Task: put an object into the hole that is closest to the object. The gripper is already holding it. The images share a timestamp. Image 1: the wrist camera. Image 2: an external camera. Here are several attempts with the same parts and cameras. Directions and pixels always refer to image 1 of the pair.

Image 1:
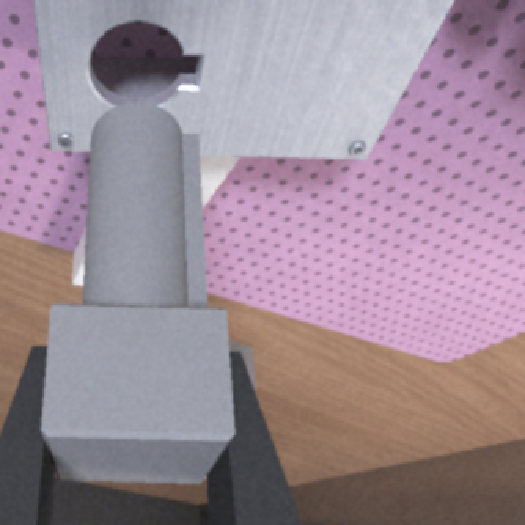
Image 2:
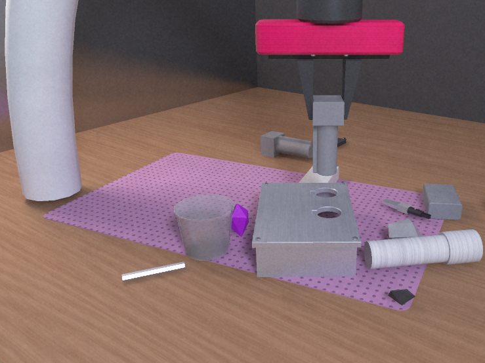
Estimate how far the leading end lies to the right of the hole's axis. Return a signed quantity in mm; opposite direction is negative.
0

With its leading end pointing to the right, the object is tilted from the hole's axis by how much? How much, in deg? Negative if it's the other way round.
0
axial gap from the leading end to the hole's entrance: 25 mm

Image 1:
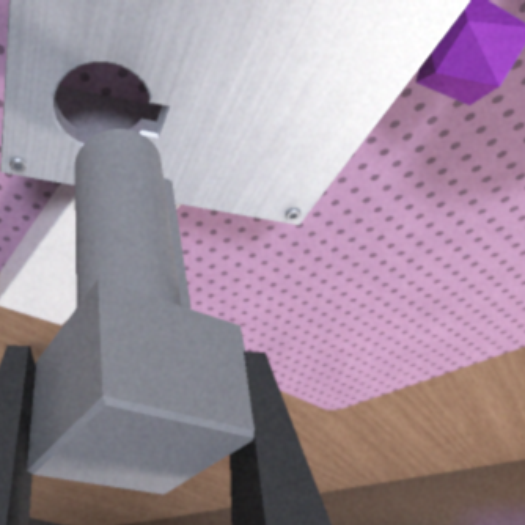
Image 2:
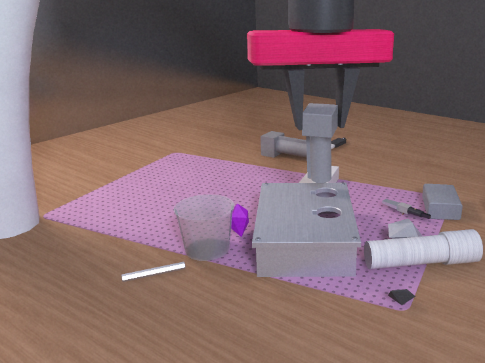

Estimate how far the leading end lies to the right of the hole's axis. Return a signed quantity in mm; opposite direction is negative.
5

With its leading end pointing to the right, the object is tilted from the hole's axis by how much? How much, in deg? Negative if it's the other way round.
-3
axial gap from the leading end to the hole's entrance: 16 mm

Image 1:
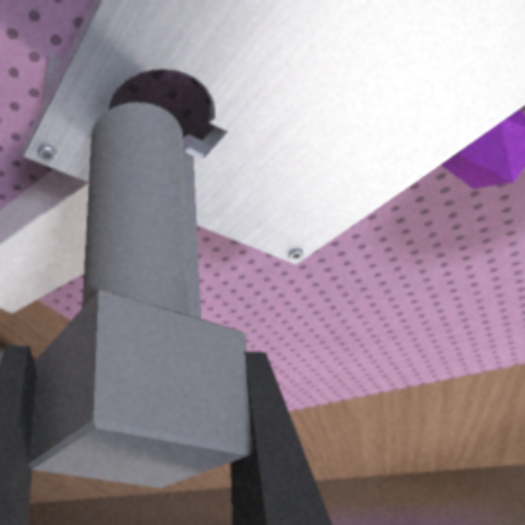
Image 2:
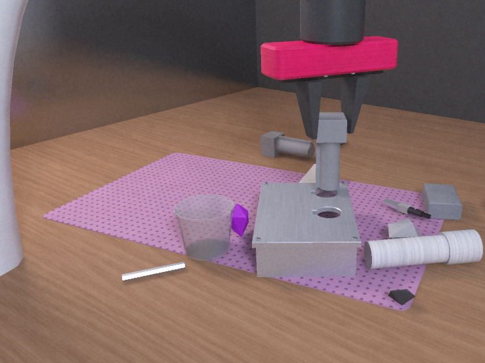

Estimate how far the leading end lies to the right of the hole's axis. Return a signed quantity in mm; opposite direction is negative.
-6

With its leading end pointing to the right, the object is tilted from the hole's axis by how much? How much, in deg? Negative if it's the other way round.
0
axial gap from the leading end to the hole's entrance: 4 mm
